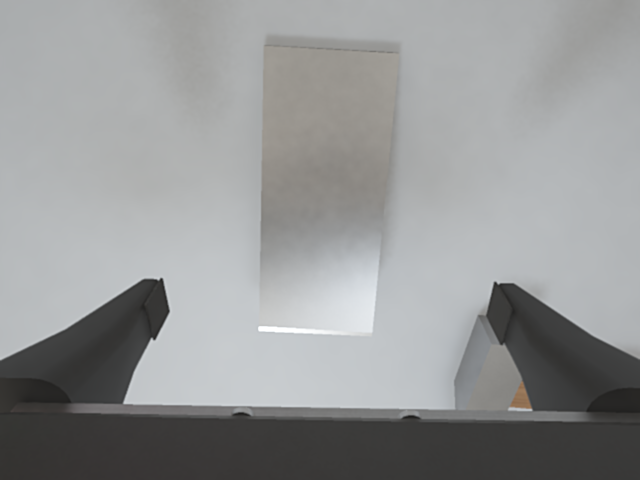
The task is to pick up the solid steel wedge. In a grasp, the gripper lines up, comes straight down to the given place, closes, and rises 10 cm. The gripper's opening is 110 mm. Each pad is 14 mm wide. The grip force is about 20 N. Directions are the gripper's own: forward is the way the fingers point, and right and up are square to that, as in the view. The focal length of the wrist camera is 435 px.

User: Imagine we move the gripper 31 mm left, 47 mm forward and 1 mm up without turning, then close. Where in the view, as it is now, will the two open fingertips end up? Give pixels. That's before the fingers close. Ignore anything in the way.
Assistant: (131, 226) and (383, 229)

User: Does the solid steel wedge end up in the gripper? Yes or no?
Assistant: Yes

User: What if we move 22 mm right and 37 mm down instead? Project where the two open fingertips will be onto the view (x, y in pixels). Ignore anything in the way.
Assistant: (240, 373) and (529, 377)

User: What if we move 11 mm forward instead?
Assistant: (176, 276) and (479, 280)

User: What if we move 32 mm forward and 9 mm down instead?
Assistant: (195, 267) and (460, 270)

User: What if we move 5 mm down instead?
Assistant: (169, 306) and (486, 310)
